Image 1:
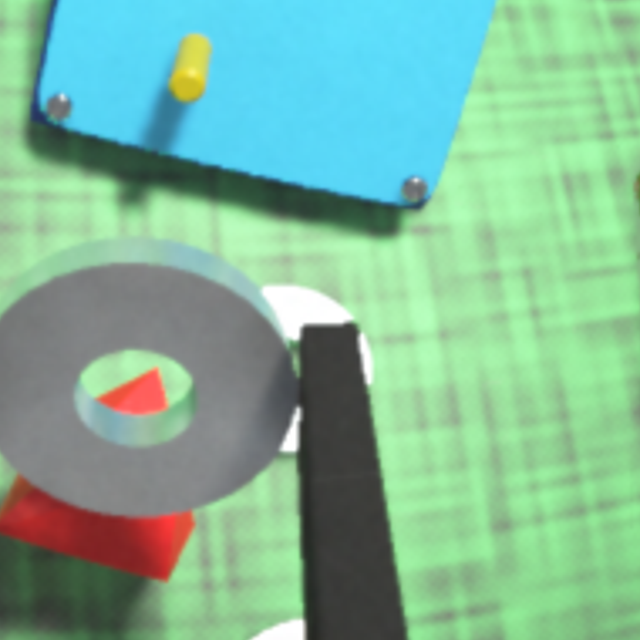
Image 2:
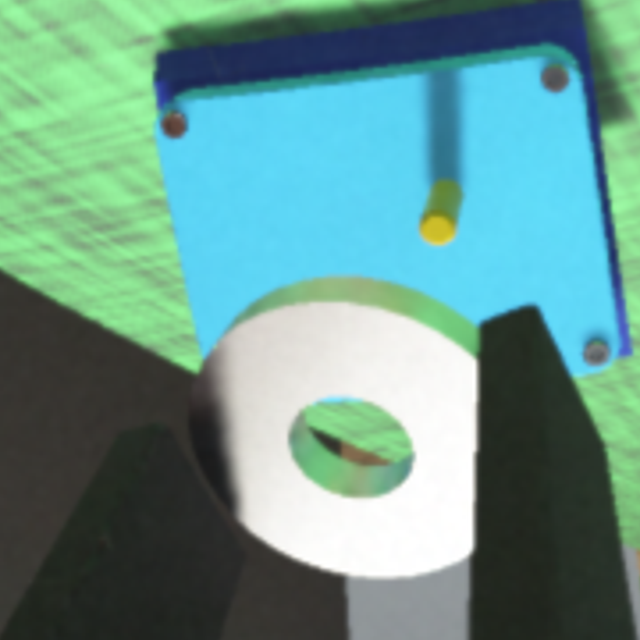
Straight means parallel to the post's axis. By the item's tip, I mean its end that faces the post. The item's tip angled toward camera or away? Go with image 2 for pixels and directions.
toward
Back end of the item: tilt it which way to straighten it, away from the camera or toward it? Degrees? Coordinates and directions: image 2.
Toward the camera, 5.7°
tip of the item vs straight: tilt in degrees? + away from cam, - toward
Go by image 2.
-5.7°
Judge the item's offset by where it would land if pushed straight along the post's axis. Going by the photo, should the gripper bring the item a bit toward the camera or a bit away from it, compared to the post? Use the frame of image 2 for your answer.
A bit away from the camera, 3.9 mm.
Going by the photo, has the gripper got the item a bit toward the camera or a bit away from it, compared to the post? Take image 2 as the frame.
A bit toward the camera, 3.9 mm.
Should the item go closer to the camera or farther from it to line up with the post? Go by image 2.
Farther
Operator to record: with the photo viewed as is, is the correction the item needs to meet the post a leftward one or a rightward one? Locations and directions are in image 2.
Rightward
